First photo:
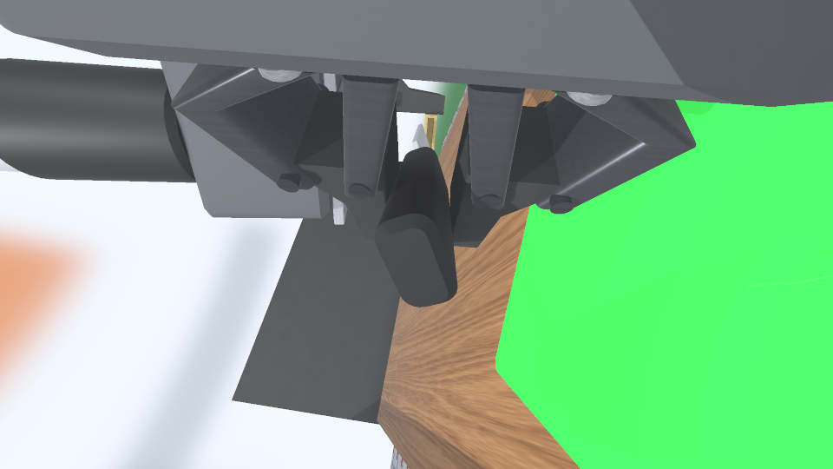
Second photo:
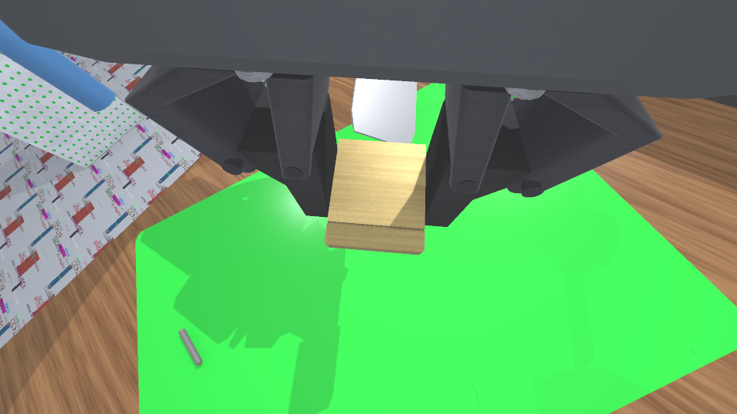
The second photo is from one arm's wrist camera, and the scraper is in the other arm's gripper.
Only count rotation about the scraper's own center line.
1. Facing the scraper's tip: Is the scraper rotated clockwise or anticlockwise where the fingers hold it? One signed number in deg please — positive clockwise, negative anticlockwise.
23
